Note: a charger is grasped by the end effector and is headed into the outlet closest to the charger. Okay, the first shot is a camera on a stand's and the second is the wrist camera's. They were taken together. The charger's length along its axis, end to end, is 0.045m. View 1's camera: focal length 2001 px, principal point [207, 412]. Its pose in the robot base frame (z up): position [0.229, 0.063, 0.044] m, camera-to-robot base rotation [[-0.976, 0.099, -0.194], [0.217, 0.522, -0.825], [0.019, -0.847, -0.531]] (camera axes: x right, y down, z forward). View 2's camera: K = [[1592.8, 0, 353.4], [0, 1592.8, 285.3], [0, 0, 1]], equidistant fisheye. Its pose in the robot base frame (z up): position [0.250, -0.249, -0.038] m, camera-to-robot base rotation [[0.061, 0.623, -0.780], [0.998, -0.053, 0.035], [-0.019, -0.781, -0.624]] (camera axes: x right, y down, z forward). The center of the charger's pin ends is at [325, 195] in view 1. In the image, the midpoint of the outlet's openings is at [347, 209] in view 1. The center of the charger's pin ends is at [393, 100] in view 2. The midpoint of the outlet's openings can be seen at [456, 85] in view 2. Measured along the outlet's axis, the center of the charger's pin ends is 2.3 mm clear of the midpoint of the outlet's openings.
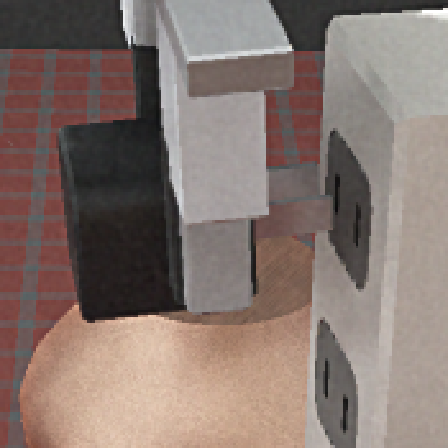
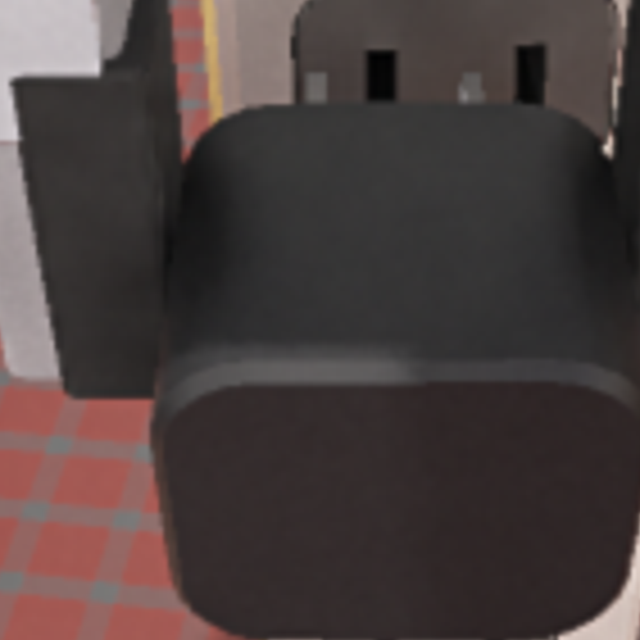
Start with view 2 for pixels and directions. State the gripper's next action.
Tilt the charger's tail end 4 degrees to the right and 3 degrees nearer to the camera, pivoting on its tip. Move the charger 5.4 mm to the right and 1.1 mm further from the camera. Then guide it straight in.

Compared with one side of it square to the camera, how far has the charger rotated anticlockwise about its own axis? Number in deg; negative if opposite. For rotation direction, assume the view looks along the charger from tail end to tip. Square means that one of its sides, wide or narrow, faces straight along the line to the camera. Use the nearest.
-2
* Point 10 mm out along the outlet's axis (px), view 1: [291, 213]
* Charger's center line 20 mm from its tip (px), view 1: [212, 208]
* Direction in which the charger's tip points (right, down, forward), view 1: [0.99, -0.12, 0.10]
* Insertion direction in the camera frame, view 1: [0.98, -0.10, 0.19]
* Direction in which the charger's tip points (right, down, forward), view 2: [0.01, -0.68, 0.74]
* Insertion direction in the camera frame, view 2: [-0.06, -0.62, 0.78]
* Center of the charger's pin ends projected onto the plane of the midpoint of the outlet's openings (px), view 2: [391, 86]
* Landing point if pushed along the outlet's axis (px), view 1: [338, 194]

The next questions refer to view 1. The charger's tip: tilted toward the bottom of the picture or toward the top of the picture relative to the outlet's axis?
Up

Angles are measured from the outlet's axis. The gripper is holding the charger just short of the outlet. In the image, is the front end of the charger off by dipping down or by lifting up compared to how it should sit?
up

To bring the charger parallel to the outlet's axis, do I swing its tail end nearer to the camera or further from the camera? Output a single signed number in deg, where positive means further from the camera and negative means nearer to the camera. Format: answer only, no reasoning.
-5

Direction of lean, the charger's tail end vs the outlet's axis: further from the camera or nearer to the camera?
Further
